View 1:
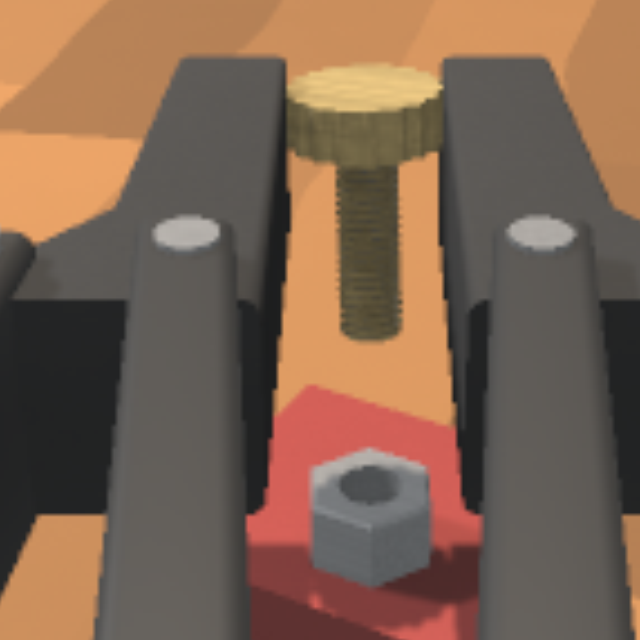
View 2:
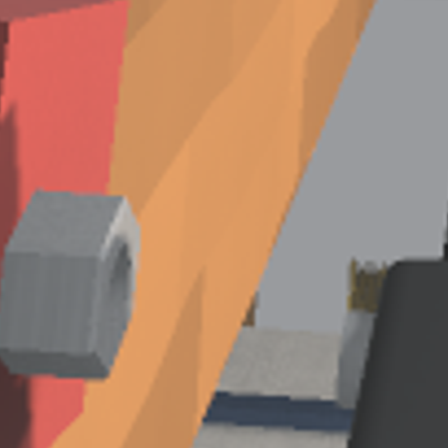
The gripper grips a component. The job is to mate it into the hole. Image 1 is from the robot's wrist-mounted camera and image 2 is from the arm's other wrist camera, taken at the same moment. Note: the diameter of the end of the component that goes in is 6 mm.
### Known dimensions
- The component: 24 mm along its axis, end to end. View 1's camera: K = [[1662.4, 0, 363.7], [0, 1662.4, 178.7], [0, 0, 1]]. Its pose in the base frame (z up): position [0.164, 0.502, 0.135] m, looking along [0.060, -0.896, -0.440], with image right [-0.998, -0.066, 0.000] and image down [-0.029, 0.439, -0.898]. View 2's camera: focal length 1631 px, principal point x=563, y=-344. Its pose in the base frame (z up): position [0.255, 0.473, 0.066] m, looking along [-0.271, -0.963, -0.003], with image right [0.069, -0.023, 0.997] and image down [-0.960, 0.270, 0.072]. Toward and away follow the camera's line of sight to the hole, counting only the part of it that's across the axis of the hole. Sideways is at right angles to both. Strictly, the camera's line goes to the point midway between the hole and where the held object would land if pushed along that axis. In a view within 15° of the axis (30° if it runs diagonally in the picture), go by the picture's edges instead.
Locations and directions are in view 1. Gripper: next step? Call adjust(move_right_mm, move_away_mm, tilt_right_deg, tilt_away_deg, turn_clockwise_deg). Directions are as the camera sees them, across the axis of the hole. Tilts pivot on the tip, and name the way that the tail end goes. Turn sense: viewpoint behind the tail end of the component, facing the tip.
adjust(-0.1, -0.7, 2, -6, 0)
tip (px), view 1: x=371, y=330
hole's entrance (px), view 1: x=370, y=485
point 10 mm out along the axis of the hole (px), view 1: x=370, y=400
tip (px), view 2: x=349, y=299
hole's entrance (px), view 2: x=119, y=288
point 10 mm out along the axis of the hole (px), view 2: x=250, y=297
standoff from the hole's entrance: 17 mm
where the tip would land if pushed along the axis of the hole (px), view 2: x=121, y=282
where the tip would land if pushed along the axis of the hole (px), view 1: x=371, y=480
